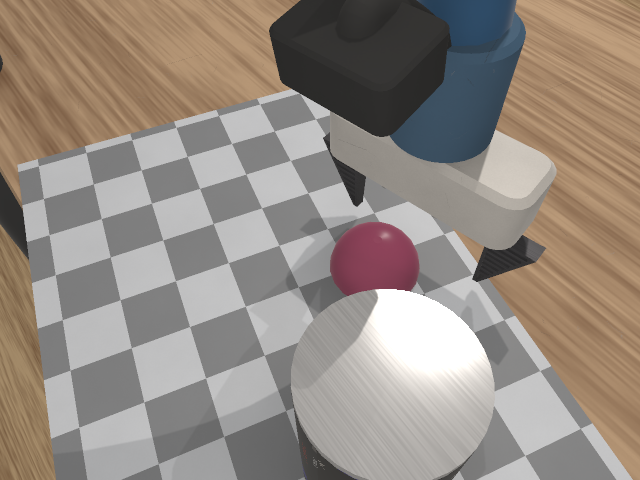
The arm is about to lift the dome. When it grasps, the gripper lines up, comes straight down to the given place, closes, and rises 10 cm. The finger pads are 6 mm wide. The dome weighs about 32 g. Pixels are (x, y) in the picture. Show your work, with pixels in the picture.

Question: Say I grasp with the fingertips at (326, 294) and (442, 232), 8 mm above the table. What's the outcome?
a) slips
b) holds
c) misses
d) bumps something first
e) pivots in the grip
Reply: Way in: clear.
The fingers overlap it by 21 mm from their tips.
Width at the pads: 55 mm
Once gripped, the pads press on it about 20° from head-on.
Weight: about 32 g
Center of mass: (375, 256), 6 mm horizontally from the middle of where it's gripped
The pads can hold that.
Answer: b
